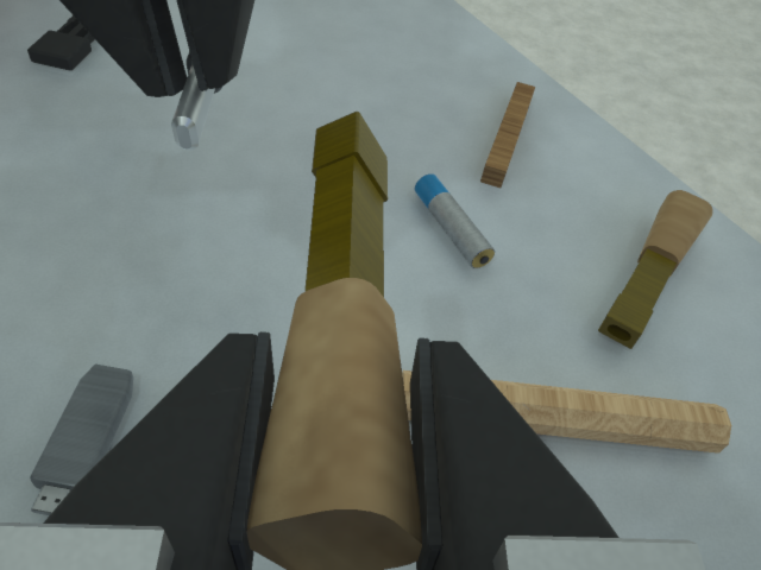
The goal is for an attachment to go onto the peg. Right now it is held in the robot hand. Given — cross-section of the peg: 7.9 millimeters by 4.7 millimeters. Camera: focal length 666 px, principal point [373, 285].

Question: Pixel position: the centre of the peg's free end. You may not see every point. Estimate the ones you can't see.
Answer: [184, 137]

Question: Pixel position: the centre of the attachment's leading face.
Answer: [352, 143]

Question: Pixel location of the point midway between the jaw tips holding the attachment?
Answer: [343, 357]

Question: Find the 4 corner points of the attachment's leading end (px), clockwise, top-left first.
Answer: [314, 128], [358, 109], [388, 158], [346, 175]

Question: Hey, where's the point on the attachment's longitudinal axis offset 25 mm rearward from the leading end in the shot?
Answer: [348, 234]

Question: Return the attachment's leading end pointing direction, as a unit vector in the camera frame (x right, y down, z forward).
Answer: [0.00, -0.75, 0.67]

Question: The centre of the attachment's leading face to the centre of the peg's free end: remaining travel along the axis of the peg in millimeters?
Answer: 1.4 mm

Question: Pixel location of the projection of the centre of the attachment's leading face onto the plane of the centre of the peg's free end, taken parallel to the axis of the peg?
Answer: [352, 139]

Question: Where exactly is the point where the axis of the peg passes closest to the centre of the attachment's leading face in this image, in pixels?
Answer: [182, 141]

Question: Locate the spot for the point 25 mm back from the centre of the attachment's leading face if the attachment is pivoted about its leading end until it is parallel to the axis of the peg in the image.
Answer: [348, 234]

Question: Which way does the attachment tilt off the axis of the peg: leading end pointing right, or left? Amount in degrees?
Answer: 0 degrees

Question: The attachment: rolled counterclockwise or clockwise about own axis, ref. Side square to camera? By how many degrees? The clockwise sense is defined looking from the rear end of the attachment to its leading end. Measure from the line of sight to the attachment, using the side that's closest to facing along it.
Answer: counterclockwise, 30 degrees

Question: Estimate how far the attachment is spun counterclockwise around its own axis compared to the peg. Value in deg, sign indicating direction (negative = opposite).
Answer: 29

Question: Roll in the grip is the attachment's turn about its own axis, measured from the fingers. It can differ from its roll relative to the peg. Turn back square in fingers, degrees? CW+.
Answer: +30°

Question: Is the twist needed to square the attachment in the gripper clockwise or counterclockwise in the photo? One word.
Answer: clockwise
